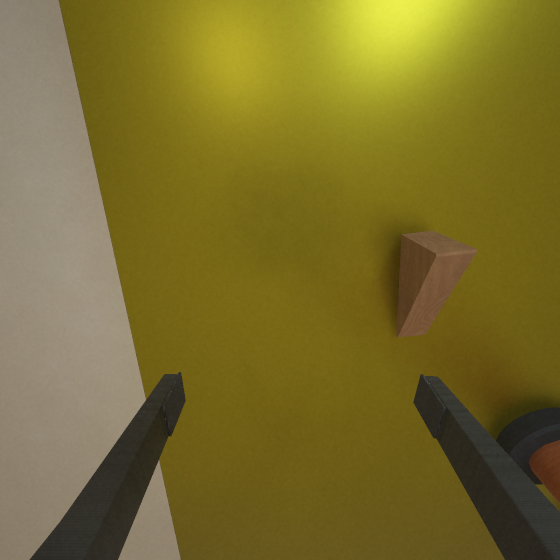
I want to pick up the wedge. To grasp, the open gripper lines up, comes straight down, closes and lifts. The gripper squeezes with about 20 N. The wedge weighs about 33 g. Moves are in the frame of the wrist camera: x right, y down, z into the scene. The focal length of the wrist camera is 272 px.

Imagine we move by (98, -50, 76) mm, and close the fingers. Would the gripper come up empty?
No

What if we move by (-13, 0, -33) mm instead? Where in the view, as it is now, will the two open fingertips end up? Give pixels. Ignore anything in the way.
(110, 424) and (426, 426)

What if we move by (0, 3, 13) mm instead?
(193, 381) and (404, 382)

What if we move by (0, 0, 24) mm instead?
(199, 369) and (394, 371)

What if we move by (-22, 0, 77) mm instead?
(190, 345) and (334, 346)

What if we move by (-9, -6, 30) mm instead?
(185, 355) and (373, 357)

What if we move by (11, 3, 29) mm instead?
(221, 371) and (410, 373)

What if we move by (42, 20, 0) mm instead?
(274, 429) and (507, 431)

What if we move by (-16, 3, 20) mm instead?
(166, 378) and (367, 379)
